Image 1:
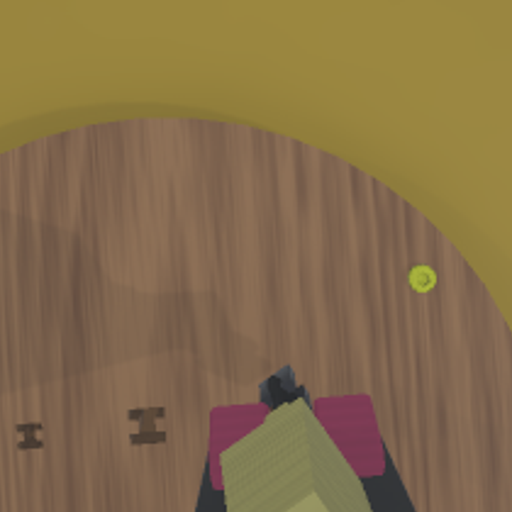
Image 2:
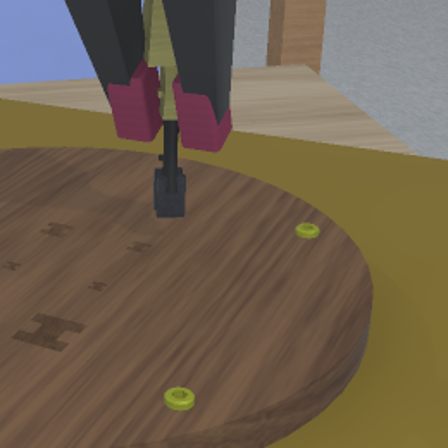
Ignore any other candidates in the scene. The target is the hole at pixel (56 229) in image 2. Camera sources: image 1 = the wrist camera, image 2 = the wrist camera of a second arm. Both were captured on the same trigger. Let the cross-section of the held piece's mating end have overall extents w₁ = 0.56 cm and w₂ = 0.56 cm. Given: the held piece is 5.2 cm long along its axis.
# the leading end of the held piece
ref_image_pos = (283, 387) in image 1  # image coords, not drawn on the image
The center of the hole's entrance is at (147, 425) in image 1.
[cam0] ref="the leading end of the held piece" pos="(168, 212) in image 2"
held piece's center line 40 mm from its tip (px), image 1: (299, 505)
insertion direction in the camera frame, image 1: [-0.05, 0.00, 1.00]
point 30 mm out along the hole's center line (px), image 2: (53, 93)
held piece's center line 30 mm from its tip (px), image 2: (173, 68)
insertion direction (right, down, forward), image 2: [0.06, 0.90, 0.43]
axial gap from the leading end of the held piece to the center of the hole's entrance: 5.9 mm
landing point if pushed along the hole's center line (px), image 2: (167, 238)
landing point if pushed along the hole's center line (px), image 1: (282, 377)

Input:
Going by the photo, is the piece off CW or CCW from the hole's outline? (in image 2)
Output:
It's off 30.8° CCW.

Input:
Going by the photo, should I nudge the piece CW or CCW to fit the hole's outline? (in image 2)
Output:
Nudge it 30.8° CW.

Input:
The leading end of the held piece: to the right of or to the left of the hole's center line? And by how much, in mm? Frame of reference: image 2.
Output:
right, 22.9 mm

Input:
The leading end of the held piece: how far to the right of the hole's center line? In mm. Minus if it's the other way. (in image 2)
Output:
22.9

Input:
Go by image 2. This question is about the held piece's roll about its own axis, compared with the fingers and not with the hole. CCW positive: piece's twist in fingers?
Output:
+30.8°

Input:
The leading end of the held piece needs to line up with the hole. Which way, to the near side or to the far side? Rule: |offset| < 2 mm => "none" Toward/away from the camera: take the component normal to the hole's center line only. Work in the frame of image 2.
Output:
far side

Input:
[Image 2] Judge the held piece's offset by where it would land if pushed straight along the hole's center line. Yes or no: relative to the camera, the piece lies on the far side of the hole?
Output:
No

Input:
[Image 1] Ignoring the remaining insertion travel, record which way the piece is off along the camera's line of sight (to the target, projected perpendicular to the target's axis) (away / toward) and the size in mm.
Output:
Toward, 11.0 mm

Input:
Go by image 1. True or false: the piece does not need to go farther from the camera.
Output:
False
